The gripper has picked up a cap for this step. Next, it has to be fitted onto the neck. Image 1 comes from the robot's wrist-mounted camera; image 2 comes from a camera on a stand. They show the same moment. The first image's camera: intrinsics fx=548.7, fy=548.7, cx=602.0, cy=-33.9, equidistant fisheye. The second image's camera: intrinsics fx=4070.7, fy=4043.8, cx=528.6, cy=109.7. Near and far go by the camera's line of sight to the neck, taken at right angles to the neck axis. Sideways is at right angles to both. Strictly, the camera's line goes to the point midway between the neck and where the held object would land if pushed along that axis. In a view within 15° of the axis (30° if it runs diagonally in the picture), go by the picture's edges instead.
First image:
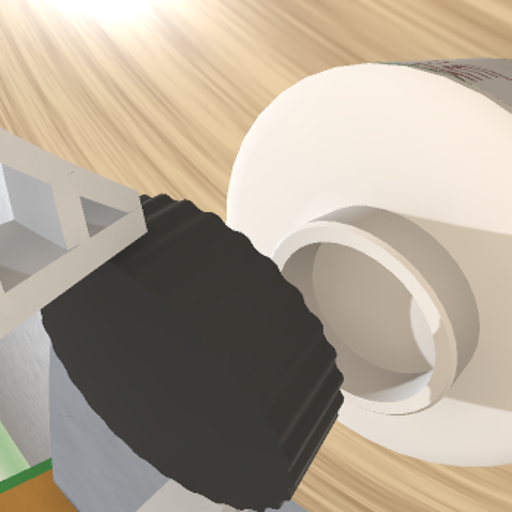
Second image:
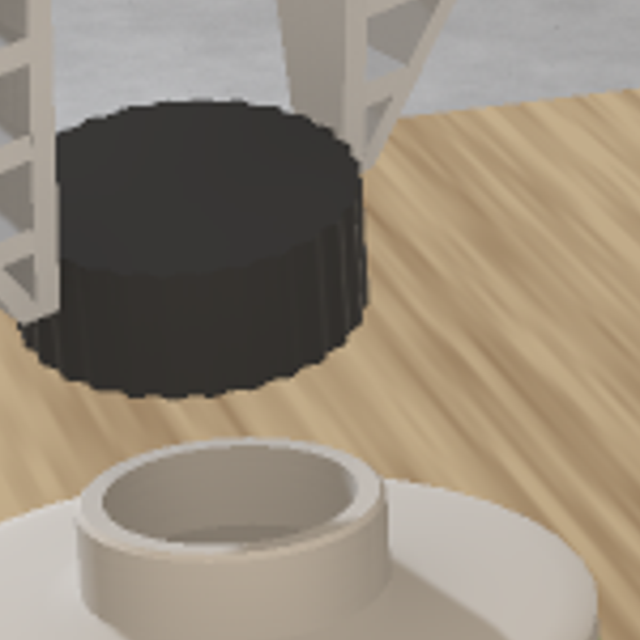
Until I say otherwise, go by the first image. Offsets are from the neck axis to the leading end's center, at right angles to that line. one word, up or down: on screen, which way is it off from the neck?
up

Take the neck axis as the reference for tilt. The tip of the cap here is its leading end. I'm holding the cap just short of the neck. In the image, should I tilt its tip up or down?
Down

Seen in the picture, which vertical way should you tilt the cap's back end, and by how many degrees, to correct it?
Up, 11°

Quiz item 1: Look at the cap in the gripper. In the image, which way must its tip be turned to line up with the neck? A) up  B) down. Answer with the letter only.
B

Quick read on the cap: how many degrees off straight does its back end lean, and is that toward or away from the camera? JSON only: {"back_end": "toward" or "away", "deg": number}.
{"back_end": "toward", "deg": 2}

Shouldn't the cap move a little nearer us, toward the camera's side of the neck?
Yes

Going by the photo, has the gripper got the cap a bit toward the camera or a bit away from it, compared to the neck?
A bit away from the camera, 5 mm.
